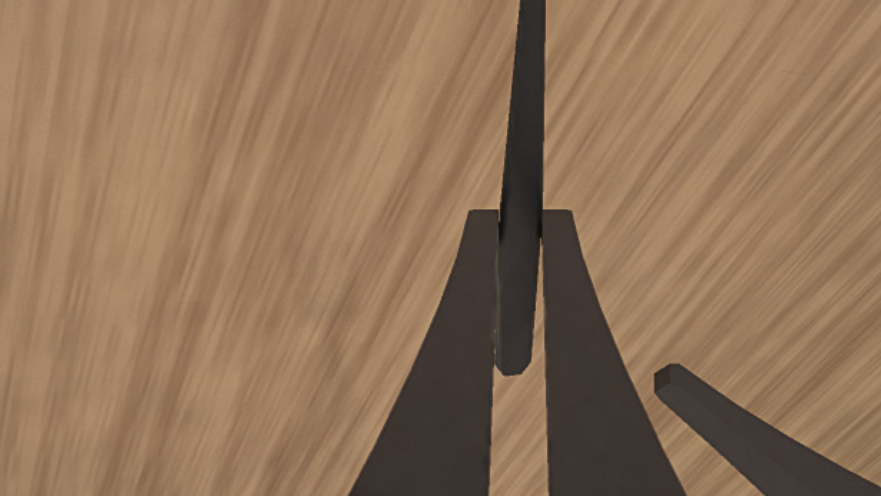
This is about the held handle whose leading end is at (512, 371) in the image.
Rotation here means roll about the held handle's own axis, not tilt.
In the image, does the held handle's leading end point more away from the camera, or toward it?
Away

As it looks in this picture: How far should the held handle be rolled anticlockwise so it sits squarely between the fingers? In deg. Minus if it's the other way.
-9
